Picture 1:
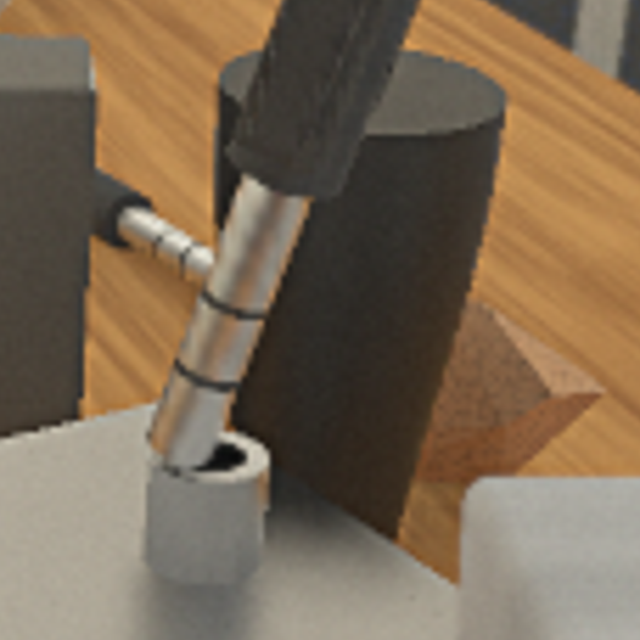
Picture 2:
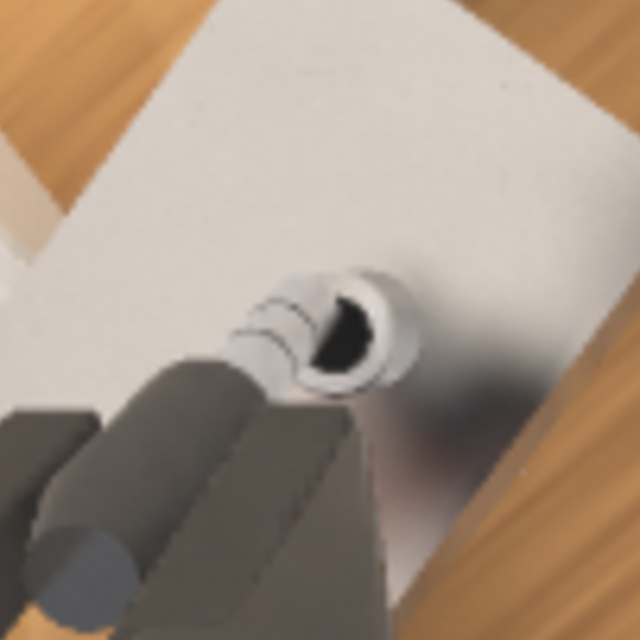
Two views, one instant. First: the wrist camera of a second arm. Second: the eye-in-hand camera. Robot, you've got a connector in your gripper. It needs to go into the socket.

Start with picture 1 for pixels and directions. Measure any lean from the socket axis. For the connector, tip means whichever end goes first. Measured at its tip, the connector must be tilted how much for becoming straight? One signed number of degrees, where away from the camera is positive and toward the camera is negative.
-2°

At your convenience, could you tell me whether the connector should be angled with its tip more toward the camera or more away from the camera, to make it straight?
Toward

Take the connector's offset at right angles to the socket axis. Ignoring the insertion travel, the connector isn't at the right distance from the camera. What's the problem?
It's too close to the camera.

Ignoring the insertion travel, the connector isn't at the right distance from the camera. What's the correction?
Move it farther from the camera.

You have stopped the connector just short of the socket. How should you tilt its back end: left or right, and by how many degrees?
Left, 15°

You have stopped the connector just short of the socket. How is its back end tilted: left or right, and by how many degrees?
Right, 15°

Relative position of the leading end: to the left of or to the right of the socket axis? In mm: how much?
Left, 3 mm
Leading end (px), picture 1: [175, 454]
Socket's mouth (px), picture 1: [209, 455]
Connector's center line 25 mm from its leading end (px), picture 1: [265, 220]
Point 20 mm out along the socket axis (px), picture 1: [224, 257]
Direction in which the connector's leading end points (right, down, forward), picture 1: [-0.29, 0.83, 0.48]
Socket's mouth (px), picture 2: [334, 334]
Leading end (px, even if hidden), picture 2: [305, 306]
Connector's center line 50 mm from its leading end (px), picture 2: [108, 545]
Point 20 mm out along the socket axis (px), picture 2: [265, 347]
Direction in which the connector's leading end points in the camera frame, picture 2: [0.07, -0.25, 0.97]
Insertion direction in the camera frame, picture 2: [0.11, 0.00, 0.99]
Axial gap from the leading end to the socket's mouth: 1 mm
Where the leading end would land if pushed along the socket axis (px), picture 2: [307, 306]
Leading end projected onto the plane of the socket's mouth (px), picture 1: [175, 461]

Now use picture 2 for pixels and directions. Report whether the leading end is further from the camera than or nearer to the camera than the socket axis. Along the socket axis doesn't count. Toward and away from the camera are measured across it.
Further

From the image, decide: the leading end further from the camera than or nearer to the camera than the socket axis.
Further
